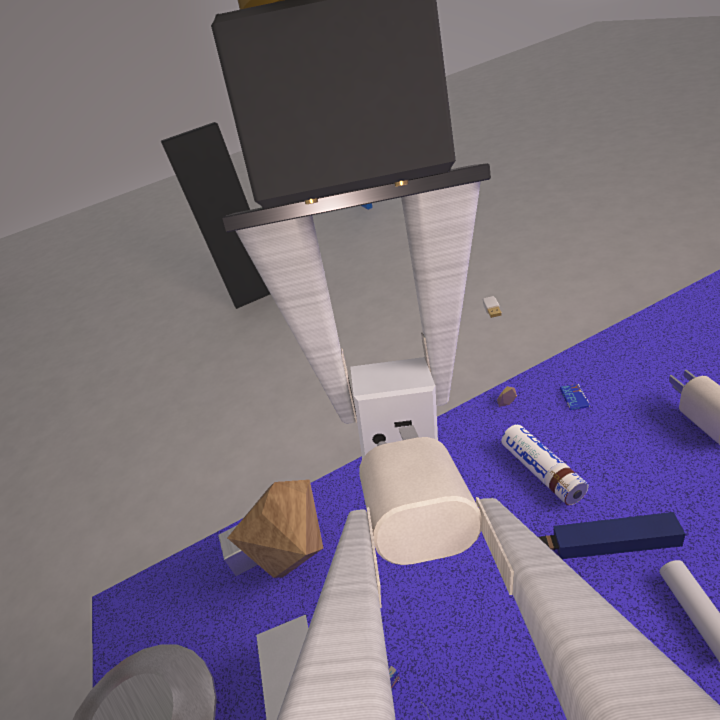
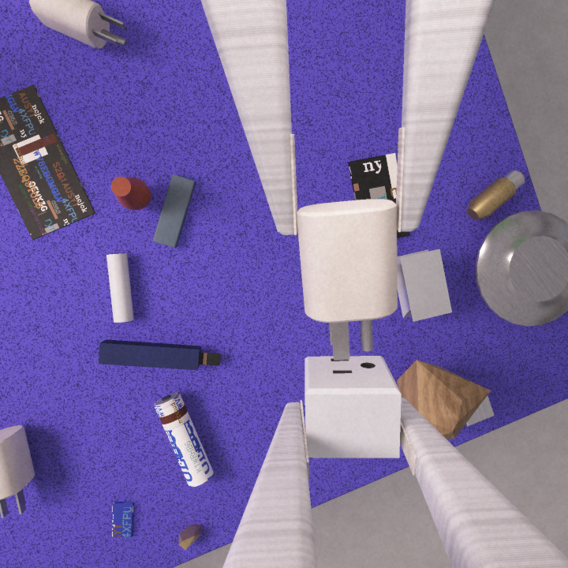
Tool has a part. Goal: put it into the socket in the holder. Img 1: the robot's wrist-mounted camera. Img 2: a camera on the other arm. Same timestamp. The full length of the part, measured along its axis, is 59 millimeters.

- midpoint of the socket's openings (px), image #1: [392, 437]
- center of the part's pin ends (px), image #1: [395, 443]
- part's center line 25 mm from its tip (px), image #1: [407, 475]
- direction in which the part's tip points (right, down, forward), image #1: [-0.12, -0.34, 0.93]
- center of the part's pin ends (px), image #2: [352, 350]
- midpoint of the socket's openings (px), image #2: [353, 365]
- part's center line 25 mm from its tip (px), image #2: [349, 292]
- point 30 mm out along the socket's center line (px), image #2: [353, 294]
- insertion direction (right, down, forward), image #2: [0.03, 0.98, 0.20]
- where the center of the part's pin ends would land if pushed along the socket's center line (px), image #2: [352, 367]
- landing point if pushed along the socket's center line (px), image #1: [393, 432]
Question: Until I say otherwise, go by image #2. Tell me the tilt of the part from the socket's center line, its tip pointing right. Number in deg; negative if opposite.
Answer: 2.6
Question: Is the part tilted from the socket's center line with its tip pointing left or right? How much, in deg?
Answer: 2.6 degrees right
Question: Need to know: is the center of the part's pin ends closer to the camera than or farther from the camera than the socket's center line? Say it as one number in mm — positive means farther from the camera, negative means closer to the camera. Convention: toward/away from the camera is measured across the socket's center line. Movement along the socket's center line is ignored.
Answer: -2.4
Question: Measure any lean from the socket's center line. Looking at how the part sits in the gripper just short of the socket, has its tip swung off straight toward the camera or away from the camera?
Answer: Its tip has swung 8.0° away from the camera.
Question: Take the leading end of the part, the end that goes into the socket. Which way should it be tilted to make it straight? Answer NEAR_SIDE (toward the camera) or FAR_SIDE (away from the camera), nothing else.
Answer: NEAR_SIDE
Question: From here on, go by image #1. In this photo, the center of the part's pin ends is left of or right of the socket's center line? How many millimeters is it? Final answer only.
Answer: 0.9 mm right
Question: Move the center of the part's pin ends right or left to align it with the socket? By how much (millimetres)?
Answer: 0.9 mm left
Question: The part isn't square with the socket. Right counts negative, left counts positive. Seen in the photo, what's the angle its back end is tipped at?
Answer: -4.1°
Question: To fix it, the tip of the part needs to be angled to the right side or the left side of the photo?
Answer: It needs to be angled to the right side.
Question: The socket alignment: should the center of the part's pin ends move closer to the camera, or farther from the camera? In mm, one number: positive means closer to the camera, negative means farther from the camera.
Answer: -2.2
